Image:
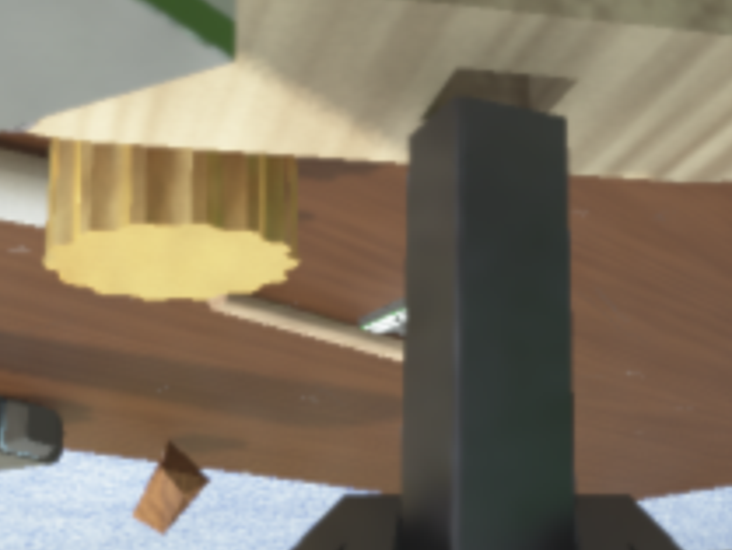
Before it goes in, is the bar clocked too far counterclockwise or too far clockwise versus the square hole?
clockwise
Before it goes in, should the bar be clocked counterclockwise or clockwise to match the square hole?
counterclockwise
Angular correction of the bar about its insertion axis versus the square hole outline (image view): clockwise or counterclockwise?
counterclockwise
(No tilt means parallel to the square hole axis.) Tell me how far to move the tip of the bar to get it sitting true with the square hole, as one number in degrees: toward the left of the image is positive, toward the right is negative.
4°
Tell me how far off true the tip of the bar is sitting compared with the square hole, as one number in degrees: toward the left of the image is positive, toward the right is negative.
-4°
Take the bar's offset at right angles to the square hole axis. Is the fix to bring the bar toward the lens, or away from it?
Away from the lens, 1 mm.
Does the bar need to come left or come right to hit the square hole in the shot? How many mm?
Right, 1 mm
